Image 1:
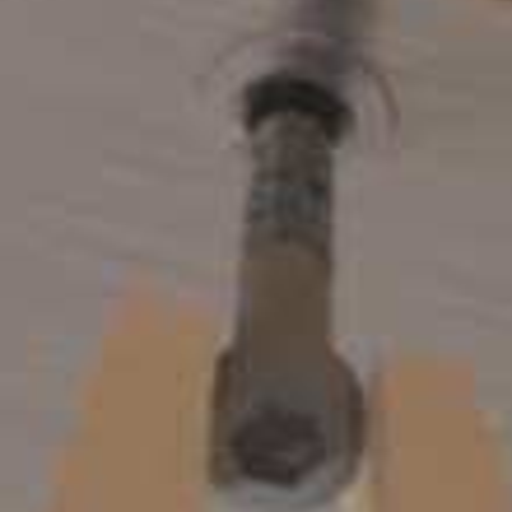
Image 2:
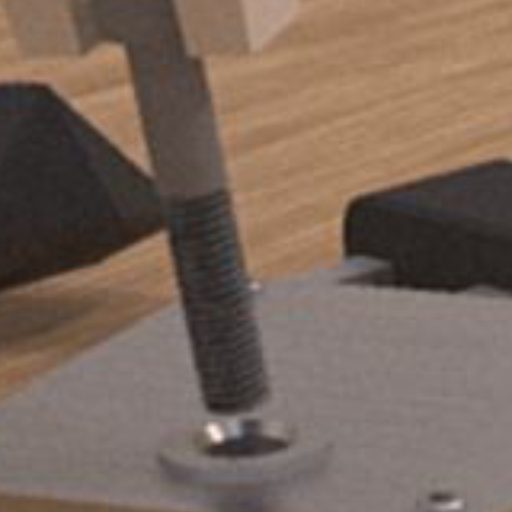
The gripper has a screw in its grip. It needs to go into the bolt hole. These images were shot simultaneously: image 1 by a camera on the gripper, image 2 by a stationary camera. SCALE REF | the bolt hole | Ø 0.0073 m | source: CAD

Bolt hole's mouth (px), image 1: (291, 128)
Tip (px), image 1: (289, 149)
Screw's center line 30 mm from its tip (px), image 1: (281, 373)
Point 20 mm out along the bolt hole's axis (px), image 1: (256, 287)
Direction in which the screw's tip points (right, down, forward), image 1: [0.02, -0.29, 0.96]
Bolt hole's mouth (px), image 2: (244, 438)
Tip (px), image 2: (238, 401)
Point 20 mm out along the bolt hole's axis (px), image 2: (228, 215)
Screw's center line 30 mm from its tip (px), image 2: (167, 68)
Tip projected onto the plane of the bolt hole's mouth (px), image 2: (241, 439)
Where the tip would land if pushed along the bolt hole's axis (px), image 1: (295, 124)

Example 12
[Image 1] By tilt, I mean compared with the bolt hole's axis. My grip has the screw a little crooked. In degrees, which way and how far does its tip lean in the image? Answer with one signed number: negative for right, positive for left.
4°

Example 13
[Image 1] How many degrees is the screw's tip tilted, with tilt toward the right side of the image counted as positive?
-4°

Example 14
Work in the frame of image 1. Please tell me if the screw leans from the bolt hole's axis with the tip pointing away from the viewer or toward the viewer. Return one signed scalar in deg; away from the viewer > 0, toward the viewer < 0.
7

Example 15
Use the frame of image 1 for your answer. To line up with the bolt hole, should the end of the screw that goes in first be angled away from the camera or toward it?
toward
